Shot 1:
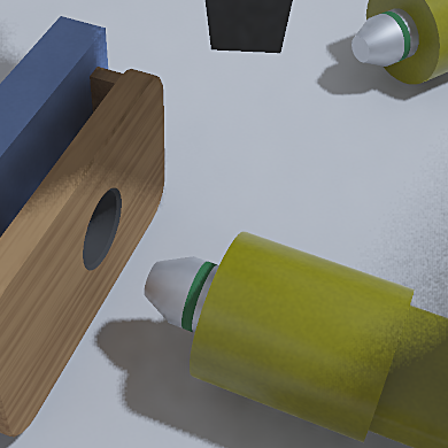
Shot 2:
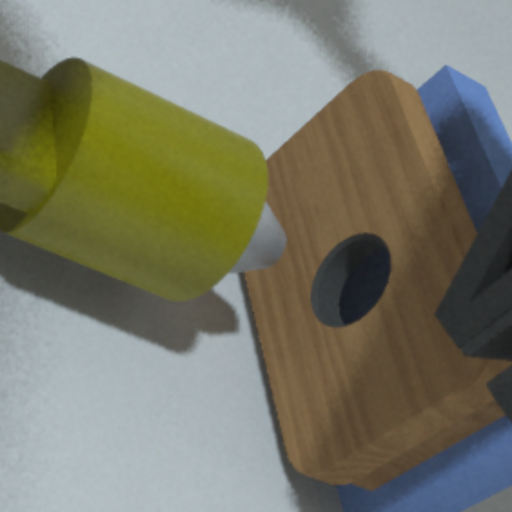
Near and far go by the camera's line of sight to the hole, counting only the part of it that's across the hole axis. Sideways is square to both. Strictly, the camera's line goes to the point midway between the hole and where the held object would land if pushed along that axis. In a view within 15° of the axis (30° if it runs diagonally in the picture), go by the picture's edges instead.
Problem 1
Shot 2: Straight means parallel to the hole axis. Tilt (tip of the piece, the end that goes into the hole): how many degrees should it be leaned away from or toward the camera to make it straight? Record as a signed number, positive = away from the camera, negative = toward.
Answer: 2°

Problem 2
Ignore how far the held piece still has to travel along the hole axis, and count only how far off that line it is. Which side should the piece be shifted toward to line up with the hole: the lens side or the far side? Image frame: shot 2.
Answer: the lens side

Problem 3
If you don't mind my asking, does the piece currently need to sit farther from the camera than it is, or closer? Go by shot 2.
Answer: closer

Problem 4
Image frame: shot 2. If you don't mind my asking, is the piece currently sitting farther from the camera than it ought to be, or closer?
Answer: farther
